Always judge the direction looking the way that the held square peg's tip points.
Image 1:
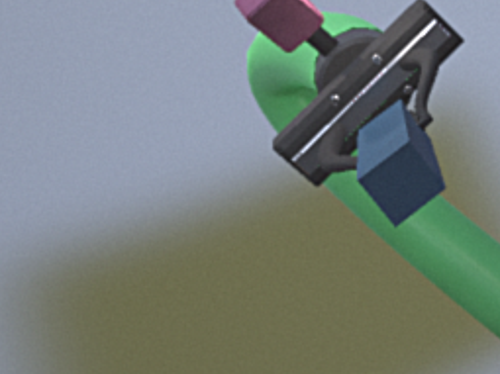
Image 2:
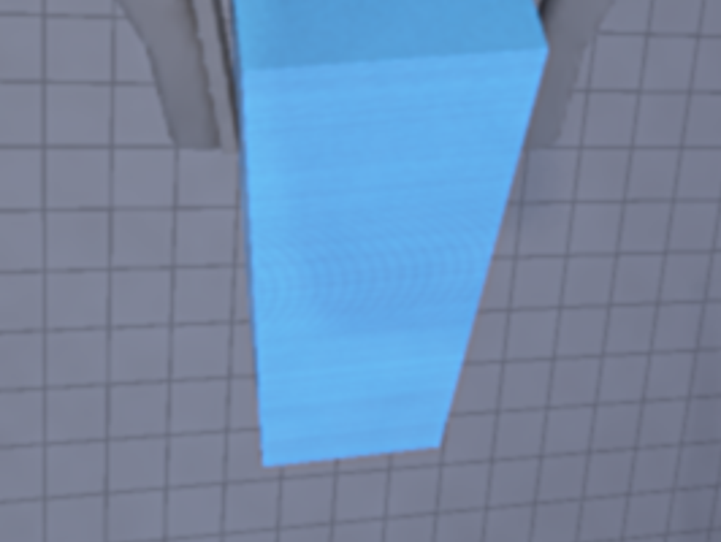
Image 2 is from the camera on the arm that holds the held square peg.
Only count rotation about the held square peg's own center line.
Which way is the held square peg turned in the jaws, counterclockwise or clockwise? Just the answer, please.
counterclockwise
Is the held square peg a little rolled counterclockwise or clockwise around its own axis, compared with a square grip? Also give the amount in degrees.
8° counterclockwise
